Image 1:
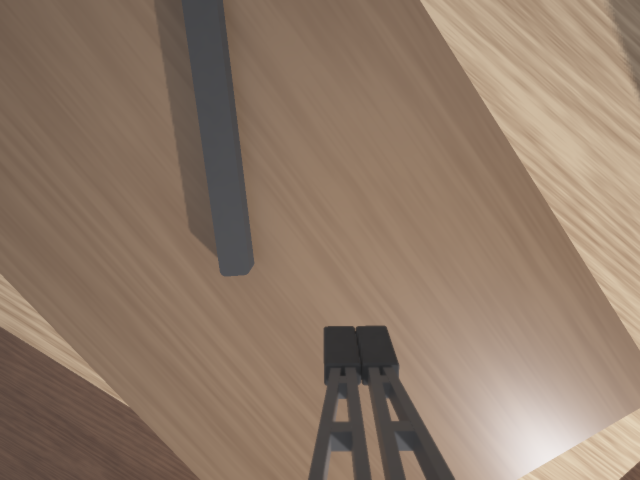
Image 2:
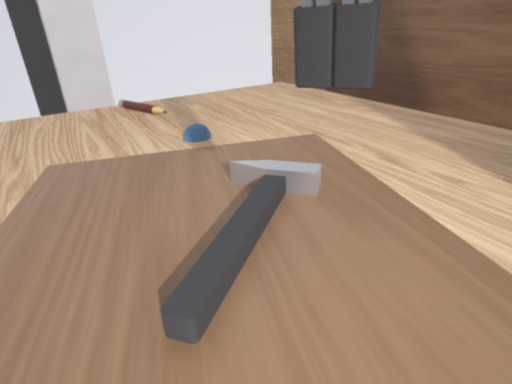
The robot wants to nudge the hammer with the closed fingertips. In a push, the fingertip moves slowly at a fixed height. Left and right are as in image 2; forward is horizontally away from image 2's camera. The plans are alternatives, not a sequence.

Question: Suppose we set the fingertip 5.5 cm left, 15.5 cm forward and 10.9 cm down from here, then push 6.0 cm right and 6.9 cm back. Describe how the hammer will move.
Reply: It slides, and turns counterclockwise by about 40° (seen from above).

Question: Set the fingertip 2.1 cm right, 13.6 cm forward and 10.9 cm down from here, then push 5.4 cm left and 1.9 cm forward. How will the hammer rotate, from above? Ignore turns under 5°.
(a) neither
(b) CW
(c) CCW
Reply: b

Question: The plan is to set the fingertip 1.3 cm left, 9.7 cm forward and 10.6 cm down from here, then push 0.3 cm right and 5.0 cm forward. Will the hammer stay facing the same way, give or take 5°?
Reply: No

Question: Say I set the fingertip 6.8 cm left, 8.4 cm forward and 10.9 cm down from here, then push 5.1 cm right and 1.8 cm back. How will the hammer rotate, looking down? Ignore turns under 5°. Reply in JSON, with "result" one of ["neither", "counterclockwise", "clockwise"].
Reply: {"result": "counterclockwise"}

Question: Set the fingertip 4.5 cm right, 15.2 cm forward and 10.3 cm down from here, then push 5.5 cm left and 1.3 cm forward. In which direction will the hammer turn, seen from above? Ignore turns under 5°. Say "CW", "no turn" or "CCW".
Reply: no turn

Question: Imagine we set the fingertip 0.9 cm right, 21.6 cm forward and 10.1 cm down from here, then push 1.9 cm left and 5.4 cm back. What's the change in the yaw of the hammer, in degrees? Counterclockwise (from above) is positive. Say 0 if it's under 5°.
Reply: 0

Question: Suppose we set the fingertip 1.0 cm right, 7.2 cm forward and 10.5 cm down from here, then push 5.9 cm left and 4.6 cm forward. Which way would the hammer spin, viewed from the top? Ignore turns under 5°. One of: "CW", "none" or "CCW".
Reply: CW

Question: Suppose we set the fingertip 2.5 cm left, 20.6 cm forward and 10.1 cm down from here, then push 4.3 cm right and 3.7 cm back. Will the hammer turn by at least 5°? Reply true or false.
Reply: true

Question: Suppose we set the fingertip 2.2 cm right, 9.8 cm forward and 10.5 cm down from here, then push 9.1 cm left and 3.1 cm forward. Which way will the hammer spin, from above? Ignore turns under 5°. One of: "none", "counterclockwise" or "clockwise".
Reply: clockwise
